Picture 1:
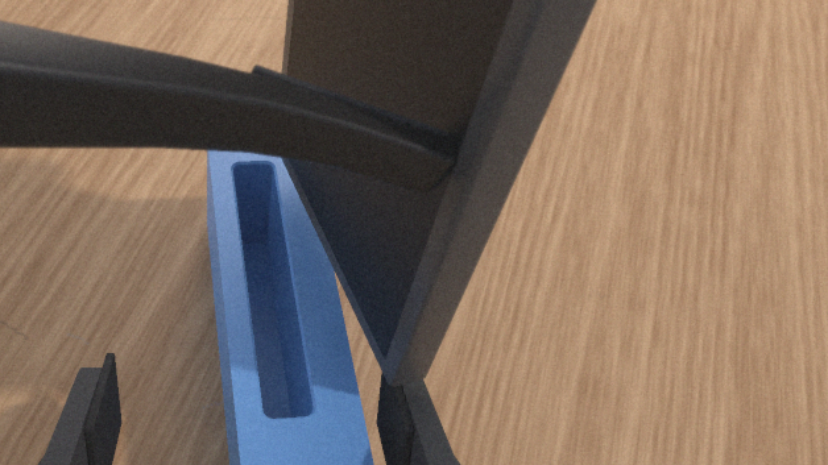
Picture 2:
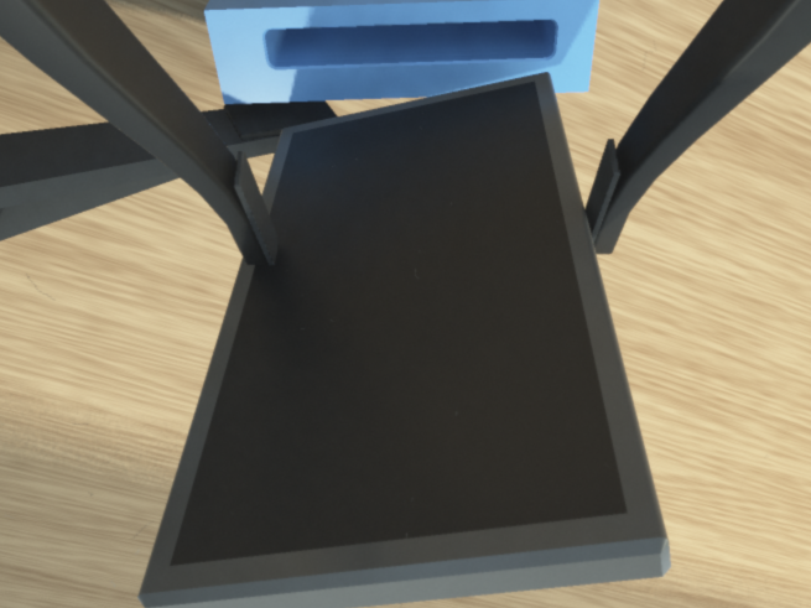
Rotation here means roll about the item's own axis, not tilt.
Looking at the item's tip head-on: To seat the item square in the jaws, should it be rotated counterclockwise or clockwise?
counterclockwise
